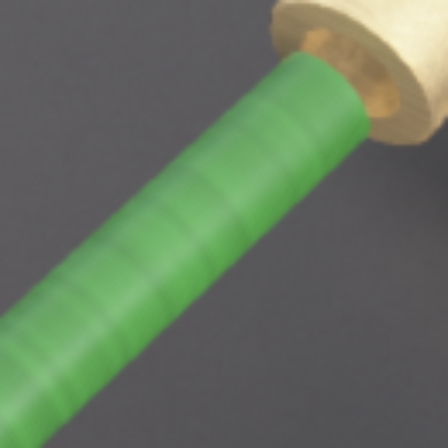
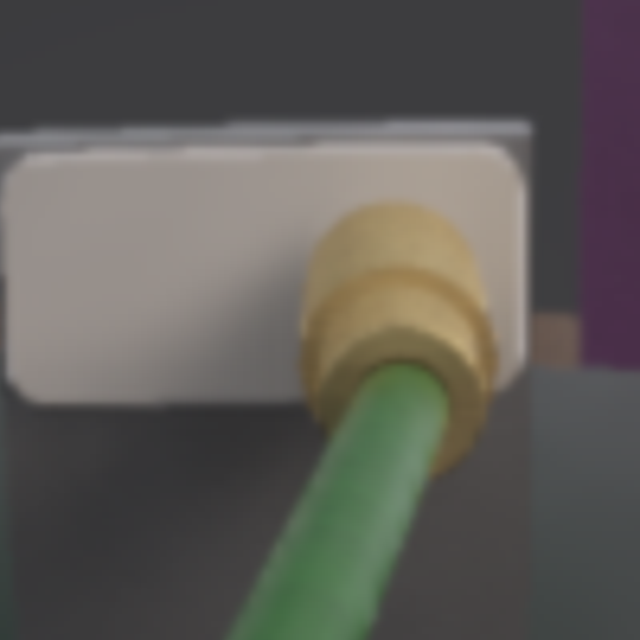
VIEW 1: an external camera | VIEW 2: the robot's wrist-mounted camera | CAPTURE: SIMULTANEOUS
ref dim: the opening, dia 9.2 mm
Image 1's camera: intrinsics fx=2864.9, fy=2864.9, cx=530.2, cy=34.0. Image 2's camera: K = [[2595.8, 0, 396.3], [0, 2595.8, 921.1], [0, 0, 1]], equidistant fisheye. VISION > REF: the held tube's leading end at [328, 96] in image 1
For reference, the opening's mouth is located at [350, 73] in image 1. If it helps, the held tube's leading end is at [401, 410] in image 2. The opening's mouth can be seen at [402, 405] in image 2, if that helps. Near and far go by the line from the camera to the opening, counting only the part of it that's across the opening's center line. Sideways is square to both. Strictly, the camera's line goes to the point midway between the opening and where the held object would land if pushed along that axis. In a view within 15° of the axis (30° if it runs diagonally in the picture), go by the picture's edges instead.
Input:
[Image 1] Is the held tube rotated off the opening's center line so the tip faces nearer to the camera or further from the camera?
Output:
nearer
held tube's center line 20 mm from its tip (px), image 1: [144, 266]
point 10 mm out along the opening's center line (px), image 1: [275, 163]
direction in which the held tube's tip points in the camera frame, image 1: [0.63, -0.61, 0.47]
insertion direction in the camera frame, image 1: [0.53, -0.66, 0.53]
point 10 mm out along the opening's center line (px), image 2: [404, 432]
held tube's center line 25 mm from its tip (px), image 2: [367, 485]
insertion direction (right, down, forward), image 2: [-0.02, -0.42, 0.91]
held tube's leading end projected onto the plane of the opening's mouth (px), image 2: [400, 402]
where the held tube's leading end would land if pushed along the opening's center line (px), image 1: [348, 71]
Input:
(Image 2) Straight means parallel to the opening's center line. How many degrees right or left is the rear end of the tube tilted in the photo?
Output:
7° left.
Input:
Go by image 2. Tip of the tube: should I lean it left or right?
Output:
Left.
